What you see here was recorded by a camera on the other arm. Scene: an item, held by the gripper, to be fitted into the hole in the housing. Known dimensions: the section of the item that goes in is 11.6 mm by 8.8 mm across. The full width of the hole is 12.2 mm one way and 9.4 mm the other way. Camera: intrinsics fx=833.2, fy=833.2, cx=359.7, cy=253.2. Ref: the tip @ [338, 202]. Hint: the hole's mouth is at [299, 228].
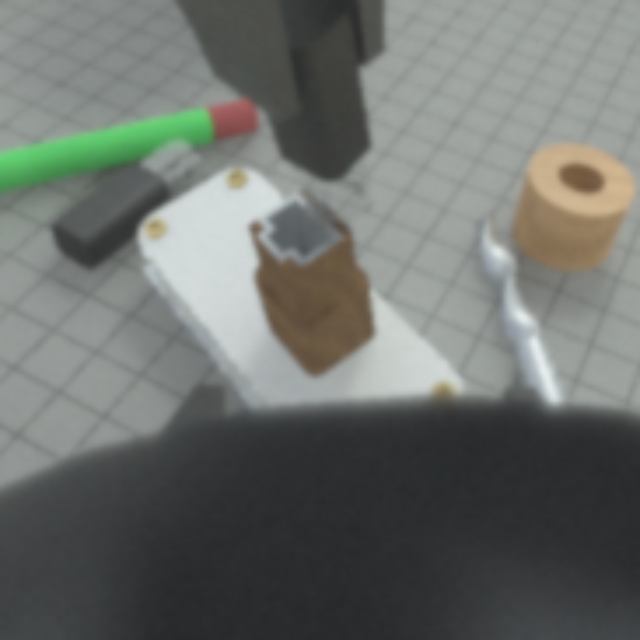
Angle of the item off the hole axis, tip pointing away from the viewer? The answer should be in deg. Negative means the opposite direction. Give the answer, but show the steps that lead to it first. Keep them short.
Tip at [338, 202]
30 mm back along its center line: [310, 85]
If it were straight, that would be at [319, 80]
The difference has a component of 3.9 px toward the viewer
At about 4.36 px/mm, that's 3.9 / 4.36 = 0.9 mm
Its tail end leans asin(0.9 / 30) = 2° that way, so its tip points away from the viewer
So: 2
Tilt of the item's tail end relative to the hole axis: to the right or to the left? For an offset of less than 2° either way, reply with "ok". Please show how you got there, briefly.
Tip at [338, 202]
30 mm back along its center line: [310, 85]
If it were straight, that would be at [319, 80]
The difference has a component of 9.6 px to the left
At about 6.41 px/mm, that's 9.6 / 6.41 = 1.5 mm
Its tail end leans asin(1.5 / 30) = 3° that way, so its tip points to the right
So: Left
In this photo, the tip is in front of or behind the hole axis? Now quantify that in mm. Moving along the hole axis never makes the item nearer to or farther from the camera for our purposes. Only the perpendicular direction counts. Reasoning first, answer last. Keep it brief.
Tip at [338, 202], hole at [299, 228]
Gap along the axis ≈ 0.5 mm
Pushed straight in, it lands at [338, 204]
Its miss has a component of 16.7 px away from the viewer
Scale that way ≈ 4.2 px/mm
Offset = 16.7 / 4.2 = 4.0 mm
So: 4.0 mm behind
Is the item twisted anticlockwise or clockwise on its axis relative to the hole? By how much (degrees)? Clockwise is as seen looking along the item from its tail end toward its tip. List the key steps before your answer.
Across its tip, its midline runs from [322, 218] to [352, 186]
Matched to the hole, that would run from [319, 215] to [356, 189]
So it's rolled about 13° anticlockwise
So: 13° anticlockwise
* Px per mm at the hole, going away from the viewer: 4.3
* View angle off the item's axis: 38°
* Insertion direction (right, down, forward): [0.08, 0.59, 0.80]
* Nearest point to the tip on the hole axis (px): [299, 226]
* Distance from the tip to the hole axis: 8.8 mm
